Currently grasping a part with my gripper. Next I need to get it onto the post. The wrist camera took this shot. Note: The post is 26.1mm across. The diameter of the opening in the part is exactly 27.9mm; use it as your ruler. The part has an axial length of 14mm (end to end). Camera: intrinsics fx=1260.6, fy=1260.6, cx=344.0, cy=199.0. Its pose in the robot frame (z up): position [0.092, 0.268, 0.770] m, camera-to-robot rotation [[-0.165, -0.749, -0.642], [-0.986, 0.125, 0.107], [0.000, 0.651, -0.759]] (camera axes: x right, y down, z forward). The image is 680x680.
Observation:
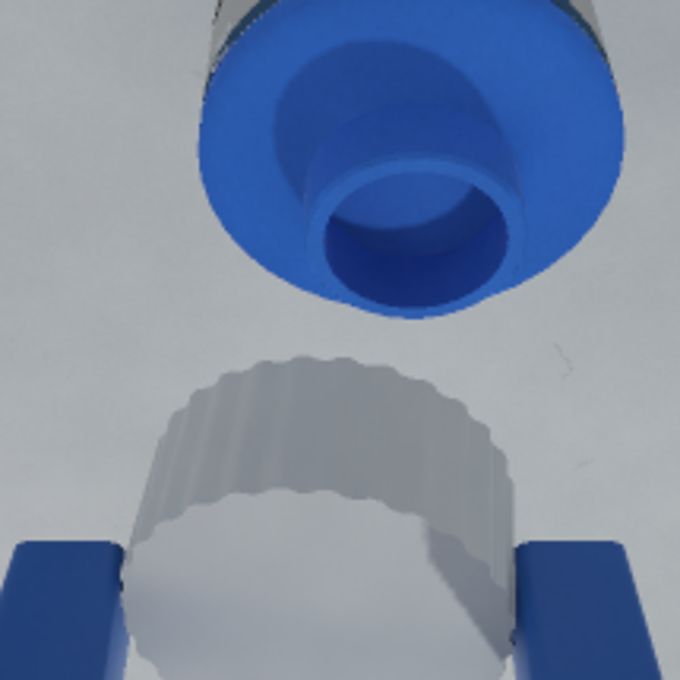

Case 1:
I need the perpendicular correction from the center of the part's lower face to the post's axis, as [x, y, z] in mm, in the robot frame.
[-7.7, -8.1, 0.0]

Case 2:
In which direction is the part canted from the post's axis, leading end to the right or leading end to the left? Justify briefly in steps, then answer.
Leading end at x=332, y=489
10 mm back along its center line: x=320, y=582
If it were straight, that would be at x=331, y=588
The difference has a component of 11.0 px to the left
At about 12.12 px/mm, that's 11.0 / 12.12 = 0.9 mm
Its back end leans asin(0.9 / 10) = 5° that way, so its leading end points to the right
=> Right

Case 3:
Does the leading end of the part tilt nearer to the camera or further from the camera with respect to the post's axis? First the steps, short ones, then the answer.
If it were straight, the part would be seen about 54° from end-on
It's seen about 49° from end-on
Its back end leans 54 - 49 = 5° nearer to the camera, so its leading end points further from the camera
=> Further

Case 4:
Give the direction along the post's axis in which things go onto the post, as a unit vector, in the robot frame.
[0.00, 0.00, -1.00]

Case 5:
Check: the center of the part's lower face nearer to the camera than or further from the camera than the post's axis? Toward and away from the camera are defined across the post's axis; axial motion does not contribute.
Nearer

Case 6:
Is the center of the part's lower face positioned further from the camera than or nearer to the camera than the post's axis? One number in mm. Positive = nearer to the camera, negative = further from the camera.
6.6

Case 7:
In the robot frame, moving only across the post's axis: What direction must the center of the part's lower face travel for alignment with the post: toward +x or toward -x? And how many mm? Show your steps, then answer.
Move to the right ≈ 9.0 mm, along [-0.13, -0.99, 0.00]
Move further from the camera ≈ 6.6 mm, along [-0.99, 0.13, 0.00]
x: 9.0 × -0.13 + 6.6 × -0.99 = -7.7 mm
=> 7.7 mm -x
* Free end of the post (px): x=415, y=243
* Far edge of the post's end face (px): x=415, y=318
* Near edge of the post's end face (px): x=415, y=159
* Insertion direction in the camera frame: [0.00, -0.65, 0.76]
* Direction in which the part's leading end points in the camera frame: [0.09, -0.58, 0.81]
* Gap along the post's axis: 39.0 mm
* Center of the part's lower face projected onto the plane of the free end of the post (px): x=335, y=202
